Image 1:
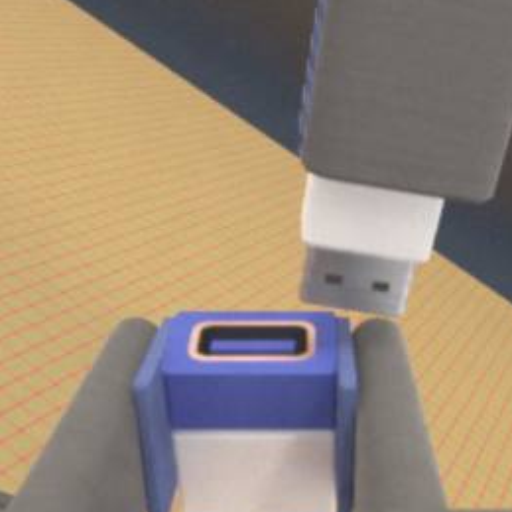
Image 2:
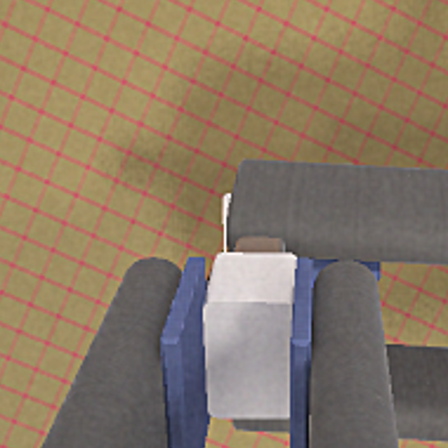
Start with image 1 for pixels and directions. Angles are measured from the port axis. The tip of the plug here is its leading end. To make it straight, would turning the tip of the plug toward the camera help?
No
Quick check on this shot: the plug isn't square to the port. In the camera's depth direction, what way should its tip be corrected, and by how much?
Away from the camera, 8°
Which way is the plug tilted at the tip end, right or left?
Left
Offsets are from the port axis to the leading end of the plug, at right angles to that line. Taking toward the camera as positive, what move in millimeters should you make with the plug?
4 mm
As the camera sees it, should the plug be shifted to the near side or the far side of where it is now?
the near side
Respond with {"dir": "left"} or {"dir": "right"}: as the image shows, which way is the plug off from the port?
{"dir": "right"}
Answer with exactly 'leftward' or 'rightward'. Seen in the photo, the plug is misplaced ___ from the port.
rightward
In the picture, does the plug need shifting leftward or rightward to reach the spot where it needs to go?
It needs shifting leftward.
